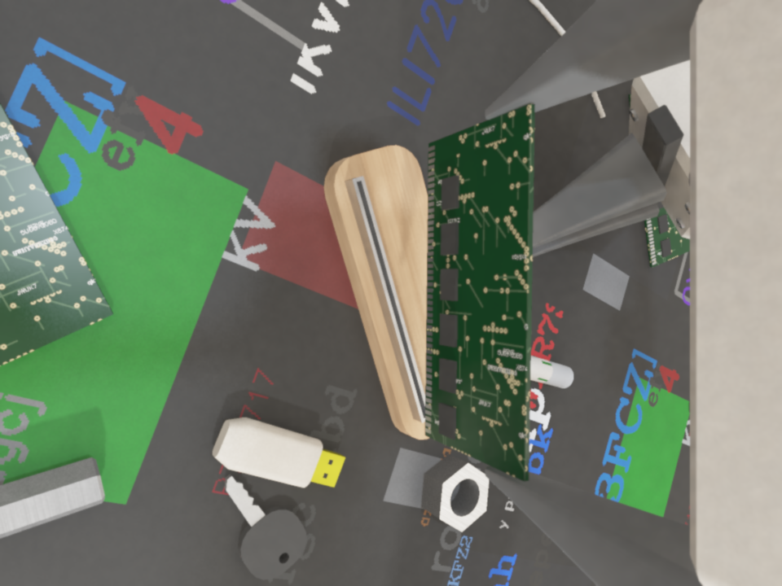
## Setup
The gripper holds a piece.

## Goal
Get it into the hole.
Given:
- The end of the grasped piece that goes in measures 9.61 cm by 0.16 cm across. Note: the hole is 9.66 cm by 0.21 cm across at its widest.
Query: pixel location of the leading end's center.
(428,290)
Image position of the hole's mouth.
(394,305)
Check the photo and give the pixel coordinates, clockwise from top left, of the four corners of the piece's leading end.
(427,151), (432,151), (428,427), (424,427)
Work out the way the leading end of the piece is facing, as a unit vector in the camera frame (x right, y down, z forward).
[-0.47, -0.02, 0.88]
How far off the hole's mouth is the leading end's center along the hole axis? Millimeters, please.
30.7 mm
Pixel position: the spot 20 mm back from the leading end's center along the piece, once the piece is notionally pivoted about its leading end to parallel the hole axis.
(467,293)
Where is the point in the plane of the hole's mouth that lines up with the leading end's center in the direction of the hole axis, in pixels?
(379,285)
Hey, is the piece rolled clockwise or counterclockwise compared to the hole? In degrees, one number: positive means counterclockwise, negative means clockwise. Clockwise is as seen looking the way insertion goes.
-20
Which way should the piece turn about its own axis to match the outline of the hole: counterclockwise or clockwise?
Counterclockwise
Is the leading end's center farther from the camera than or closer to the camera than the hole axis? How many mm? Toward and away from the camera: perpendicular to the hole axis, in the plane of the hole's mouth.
7.3 mm closer
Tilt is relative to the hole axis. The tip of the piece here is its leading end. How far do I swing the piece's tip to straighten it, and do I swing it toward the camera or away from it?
5°, toward the camera
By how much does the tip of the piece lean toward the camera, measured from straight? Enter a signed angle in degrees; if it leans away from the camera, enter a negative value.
-5°
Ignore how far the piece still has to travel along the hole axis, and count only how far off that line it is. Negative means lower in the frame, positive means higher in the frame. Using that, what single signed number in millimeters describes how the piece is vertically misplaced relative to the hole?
+6.7 mm
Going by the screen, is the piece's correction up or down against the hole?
The correction is down on the screen.
